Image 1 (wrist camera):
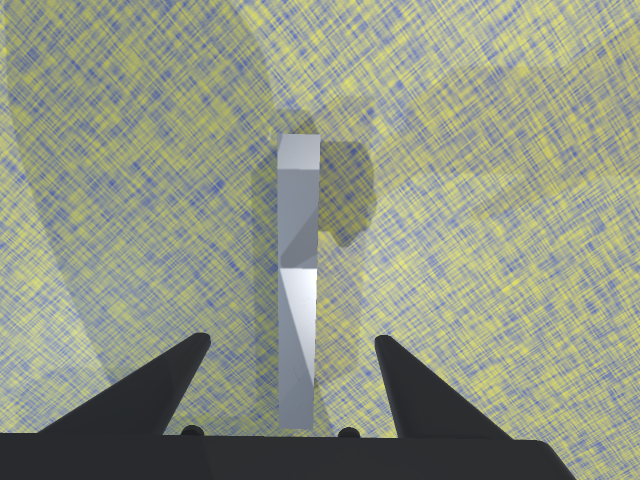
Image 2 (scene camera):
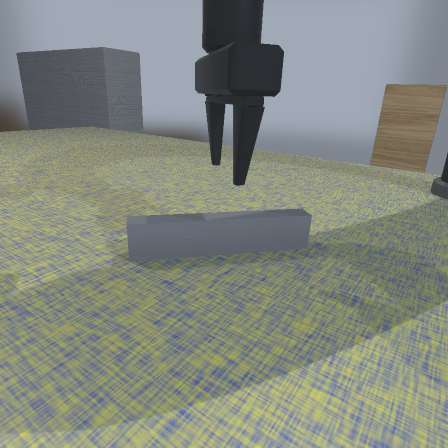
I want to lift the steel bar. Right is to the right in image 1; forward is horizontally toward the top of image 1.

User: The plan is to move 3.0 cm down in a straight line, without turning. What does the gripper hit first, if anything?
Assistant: Nothing
